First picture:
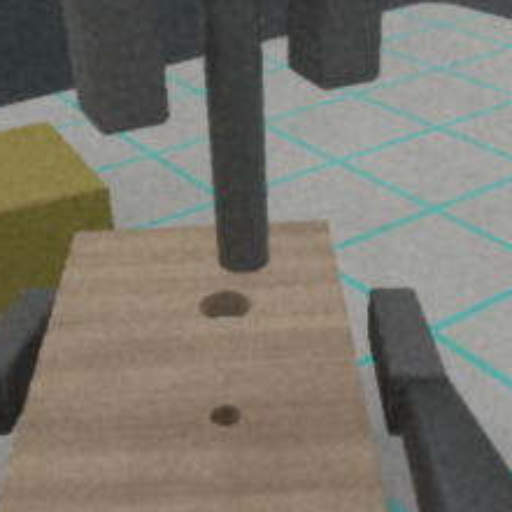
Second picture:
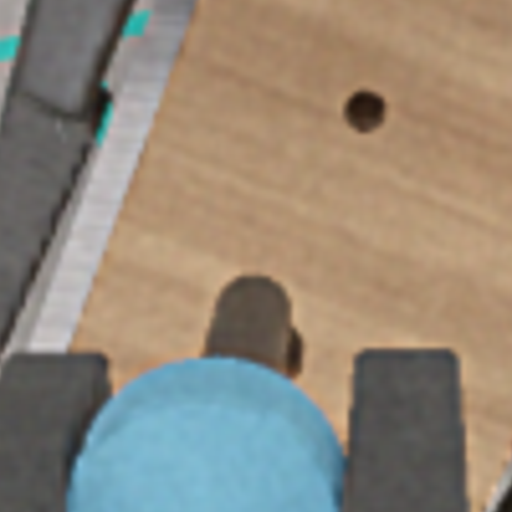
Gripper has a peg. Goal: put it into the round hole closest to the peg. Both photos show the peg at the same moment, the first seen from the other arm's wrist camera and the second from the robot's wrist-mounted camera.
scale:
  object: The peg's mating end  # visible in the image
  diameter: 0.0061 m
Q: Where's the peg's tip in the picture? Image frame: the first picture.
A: [243, 261]
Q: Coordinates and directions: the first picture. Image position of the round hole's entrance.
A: [225, 305]
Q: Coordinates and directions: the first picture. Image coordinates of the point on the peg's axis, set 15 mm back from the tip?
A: [237, 141]
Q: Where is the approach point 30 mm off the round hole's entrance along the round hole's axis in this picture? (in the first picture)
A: [209, 78]
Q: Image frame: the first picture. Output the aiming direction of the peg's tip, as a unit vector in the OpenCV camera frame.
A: [0.04, 0.82, 0.57]
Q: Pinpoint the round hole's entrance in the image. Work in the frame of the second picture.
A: [264, 353]
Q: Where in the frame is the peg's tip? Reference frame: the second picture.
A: [253, 309]
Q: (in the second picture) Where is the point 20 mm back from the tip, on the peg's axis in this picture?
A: [233, 400]
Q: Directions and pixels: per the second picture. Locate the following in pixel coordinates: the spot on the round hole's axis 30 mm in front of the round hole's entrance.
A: [236, 496]
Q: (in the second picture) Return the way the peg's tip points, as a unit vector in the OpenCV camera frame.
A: [0.05, -0.38, 0.92]
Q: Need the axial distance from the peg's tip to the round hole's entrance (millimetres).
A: 10.3
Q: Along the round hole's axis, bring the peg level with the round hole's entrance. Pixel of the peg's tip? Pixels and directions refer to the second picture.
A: [262, 270]
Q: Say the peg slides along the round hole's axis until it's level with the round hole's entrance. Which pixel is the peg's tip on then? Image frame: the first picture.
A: [247, 333]
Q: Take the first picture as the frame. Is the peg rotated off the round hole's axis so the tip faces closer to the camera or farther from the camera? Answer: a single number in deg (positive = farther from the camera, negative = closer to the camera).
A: 0
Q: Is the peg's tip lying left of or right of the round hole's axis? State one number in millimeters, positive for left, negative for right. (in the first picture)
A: -2.6
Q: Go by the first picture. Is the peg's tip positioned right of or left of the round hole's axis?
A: right
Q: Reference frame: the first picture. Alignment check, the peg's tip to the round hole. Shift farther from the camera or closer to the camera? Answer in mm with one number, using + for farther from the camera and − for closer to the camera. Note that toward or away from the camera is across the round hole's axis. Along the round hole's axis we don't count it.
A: 6.8
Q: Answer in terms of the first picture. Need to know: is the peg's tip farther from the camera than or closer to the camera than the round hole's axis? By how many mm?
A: 6.8 mm closer
